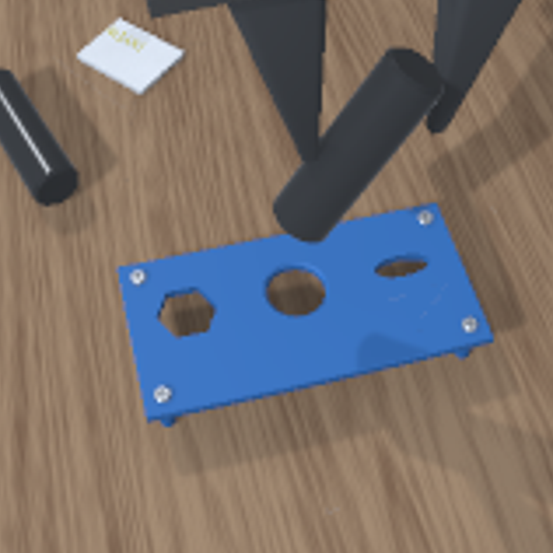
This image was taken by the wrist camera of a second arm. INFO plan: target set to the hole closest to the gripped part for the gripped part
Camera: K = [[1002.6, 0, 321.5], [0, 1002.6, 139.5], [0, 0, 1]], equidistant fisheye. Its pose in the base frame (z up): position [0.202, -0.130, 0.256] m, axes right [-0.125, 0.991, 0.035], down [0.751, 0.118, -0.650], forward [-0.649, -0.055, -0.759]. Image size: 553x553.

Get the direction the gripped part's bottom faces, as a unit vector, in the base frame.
[0.25, -0.46, -0.85]
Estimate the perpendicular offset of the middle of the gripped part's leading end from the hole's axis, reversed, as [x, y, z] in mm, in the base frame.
[0.0, 0.0, 0.0]
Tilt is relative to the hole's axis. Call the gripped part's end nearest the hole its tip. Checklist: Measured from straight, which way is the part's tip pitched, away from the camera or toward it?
The tip is pitched 13° toward the camera.
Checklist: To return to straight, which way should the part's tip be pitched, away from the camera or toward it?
The tip should be pitched 13° away from the camera.
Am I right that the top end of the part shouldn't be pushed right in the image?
Yes
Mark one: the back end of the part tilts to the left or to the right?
right
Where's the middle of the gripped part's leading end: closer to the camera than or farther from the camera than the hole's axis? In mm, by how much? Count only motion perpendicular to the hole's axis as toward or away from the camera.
0.1 mm closer
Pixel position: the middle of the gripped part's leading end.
[298, 221]
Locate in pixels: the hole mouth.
[296, 288]
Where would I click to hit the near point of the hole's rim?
[295, 314]
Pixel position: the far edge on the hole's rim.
[297, 264]
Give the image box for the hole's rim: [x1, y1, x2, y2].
[266, 264, 325, 314]
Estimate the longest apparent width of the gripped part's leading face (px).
55
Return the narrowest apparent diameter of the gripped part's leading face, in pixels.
32
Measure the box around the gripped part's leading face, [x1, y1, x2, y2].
[274, 200, 321, 242]
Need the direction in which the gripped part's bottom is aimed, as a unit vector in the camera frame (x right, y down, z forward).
[-0.52, 0.69, 0.51]
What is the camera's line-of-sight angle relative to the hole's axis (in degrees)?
32
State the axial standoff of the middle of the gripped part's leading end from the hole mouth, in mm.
32.8
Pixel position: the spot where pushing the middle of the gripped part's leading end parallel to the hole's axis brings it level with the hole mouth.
[296, 289]
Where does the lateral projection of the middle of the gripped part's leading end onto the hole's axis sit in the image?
[298, 221]
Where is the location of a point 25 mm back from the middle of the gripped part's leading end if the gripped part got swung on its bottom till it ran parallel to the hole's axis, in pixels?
[300, 159]
